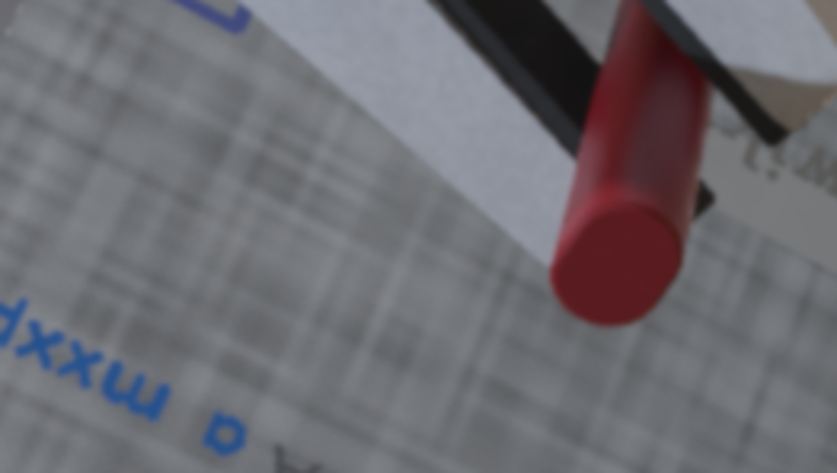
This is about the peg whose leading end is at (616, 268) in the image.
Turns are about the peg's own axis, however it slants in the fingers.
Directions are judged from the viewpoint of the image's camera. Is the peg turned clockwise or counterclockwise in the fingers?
counterclockwise
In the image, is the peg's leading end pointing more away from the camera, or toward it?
toward
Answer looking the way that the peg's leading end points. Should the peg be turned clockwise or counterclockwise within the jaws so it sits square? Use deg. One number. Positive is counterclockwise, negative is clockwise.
12
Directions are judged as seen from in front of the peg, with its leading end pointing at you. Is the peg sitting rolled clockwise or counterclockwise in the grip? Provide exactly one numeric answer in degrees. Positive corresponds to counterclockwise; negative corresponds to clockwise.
12
